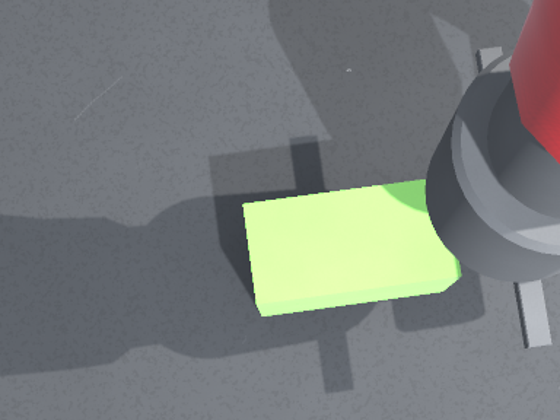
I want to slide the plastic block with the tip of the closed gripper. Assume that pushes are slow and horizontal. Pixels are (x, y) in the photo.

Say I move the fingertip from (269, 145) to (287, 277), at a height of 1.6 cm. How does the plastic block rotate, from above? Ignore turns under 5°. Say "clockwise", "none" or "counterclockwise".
counterclockwise
